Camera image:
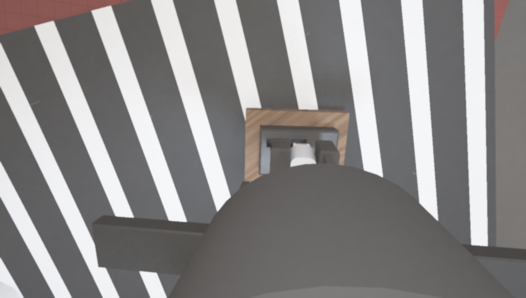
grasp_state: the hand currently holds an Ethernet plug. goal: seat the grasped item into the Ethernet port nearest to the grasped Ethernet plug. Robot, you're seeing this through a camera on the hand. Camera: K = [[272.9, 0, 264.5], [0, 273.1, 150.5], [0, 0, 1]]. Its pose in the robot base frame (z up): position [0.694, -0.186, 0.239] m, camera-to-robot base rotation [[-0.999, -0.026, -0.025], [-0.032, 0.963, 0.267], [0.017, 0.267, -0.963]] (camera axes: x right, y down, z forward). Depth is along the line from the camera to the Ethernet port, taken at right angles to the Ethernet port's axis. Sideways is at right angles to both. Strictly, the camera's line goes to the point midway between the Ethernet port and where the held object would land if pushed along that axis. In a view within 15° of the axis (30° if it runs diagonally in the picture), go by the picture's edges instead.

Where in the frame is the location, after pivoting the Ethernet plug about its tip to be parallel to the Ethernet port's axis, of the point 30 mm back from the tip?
[307, 160]

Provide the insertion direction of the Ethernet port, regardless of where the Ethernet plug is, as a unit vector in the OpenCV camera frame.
[-0.02, -0.27, 0.96]

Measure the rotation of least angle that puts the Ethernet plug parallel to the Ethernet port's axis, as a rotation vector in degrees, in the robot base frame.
[0, -6, 0]

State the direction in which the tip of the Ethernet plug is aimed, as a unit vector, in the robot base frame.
[-0.11, 0.00, -0.99]

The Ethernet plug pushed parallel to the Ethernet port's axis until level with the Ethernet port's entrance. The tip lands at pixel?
[298, 143]

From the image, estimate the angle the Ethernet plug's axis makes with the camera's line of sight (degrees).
15°

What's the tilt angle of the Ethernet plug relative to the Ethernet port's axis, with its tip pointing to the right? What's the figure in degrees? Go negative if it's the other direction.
6

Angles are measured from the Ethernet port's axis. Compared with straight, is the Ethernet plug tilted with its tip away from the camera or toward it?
It's tilted with its tip away from the camera.

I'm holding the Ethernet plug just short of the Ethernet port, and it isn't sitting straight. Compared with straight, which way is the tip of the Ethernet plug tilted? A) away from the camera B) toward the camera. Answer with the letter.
A

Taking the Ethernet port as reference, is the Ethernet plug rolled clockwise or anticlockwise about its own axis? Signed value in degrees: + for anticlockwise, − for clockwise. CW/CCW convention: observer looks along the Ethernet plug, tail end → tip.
0

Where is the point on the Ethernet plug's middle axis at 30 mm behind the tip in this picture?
[302, 159]

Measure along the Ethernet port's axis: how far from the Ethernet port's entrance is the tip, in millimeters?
Hard to tell from this far: roughly 5 to 27 mm. A closer look would settle it.

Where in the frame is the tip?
[300, 147]

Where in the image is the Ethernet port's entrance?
[298, 143]

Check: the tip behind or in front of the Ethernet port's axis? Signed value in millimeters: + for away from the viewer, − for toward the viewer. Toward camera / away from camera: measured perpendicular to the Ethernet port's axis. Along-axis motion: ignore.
0.1

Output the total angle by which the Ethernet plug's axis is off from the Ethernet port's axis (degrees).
6°

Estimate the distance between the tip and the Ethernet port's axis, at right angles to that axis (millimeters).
0.1 mm
